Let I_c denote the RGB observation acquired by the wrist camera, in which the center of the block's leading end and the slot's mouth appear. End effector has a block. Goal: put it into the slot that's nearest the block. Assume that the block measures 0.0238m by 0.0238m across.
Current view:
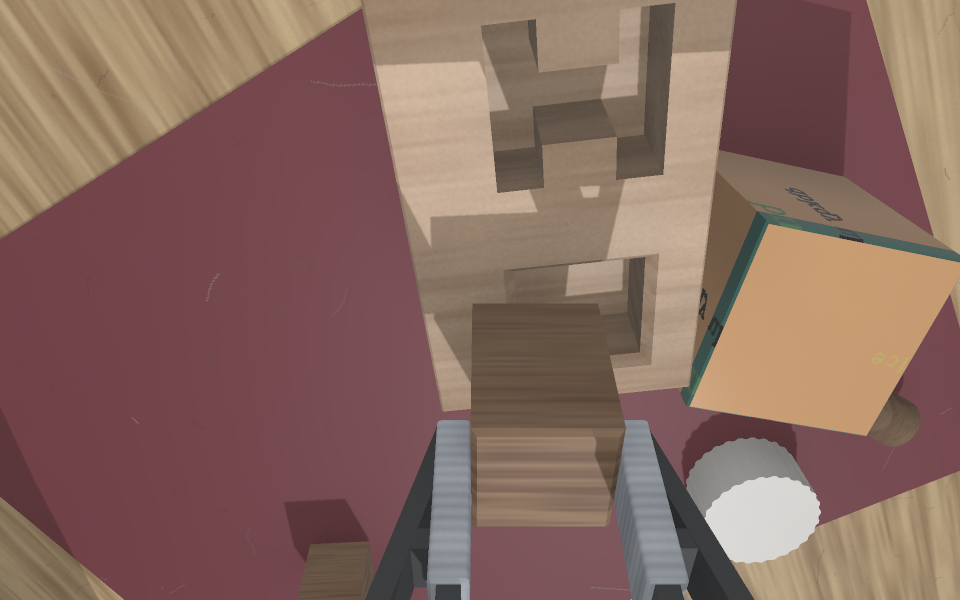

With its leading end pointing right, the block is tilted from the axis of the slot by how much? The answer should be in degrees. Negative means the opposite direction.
2

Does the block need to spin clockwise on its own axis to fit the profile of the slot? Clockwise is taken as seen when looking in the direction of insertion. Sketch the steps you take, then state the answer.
Across its leading end, its midline runs from (477, 348) to (586, 348)
Matched to the slot, that would run from (477, 352) to (586, 344)
So it's rolled about 6° clockwise
Answer: No

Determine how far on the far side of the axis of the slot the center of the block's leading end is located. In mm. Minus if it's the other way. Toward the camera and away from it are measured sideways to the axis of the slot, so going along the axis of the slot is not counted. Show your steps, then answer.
Leading end at (532, 348), slot at (581, 320)
Gap along the axis ≈ 1.3 mm
Pushed straight in, it lands at (531, 344)
Its miss has a component of 14.3 px farther from the camera
Scale that way ≈ 3.71 px/mm
Offset = 14.3 / 3.71 = 3.9 mm
Answer: 3.9

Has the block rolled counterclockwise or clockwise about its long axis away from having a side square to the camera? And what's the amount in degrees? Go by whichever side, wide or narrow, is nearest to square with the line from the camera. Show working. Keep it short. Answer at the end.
Across its leading end, its midline runs from (477, 348) to (586, 348)
Square to the camera, that would run from (477, 353) to (586, 343)
So it's rolled about 6° clockwise
Answer: Clockwise, 6°

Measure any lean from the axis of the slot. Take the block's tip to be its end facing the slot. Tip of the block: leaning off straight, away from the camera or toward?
Away

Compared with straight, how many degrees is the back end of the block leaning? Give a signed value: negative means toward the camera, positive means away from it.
-4°

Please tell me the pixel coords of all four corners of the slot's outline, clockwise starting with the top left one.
(514, 277), (647, 263), (641, 358), (522, 371)

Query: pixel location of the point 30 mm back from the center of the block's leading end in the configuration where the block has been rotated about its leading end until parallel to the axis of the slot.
(550, 470)

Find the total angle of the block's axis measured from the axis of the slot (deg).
4°
